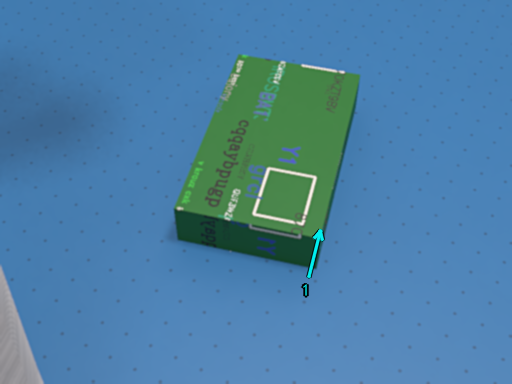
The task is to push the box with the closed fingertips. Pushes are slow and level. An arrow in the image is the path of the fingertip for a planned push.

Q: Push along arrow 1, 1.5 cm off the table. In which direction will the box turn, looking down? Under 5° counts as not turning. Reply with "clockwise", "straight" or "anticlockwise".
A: anticlockwise

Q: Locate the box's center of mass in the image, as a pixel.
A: (274, 152)
